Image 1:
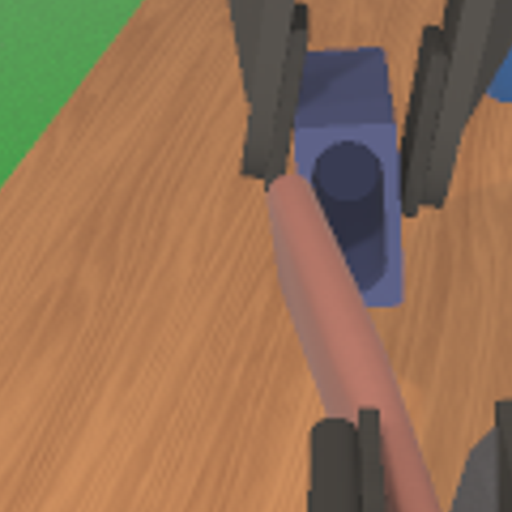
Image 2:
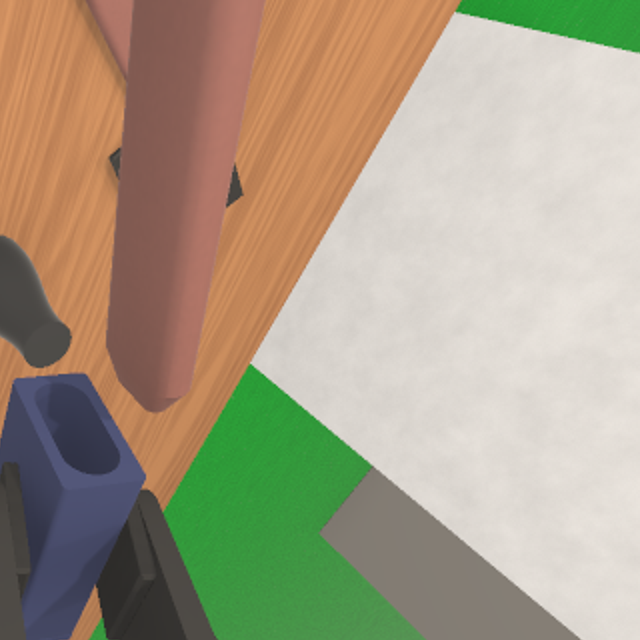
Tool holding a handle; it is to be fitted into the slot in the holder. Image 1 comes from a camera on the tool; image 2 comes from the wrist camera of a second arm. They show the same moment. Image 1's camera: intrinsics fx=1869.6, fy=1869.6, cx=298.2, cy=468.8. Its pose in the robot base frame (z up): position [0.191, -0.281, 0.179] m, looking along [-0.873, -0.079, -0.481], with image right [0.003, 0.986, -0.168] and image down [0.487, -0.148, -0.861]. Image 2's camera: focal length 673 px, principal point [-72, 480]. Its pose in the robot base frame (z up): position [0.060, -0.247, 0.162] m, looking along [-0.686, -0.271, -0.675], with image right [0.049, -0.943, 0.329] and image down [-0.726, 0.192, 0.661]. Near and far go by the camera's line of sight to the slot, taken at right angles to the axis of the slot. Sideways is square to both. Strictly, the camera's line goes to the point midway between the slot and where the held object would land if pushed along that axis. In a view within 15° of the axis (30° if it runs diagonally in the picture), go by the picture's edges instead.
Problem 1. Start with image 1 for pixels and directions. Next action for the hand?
Swing the handle's tail end 10° to the left and 6° nearer to the camera, pivoting on its leading end. Twist it 4° clockwise, as seen from its tail end. Move the handle 6.2 mm to the right and 1.4 mm further from the camera. Then push it straight in.
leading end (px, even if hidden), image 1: [289, 223]
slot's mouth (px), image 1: [350, 219]
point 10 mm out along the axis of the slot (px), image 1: [351, 248]
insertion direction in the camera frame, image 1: [0.01, -0.41, 0.91]
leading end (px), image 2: [142, 392]
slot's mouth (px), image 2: [75, 425]
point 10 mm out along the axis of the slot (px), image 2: [96, 361]
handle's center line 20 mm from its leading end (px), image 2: [164, 225]
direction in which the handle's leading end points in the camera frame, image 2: [0.11, 0.72, 0.69]
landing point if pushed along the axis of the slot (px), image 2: [126, 430]
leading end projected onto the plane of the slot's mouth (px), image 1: [290, 205]
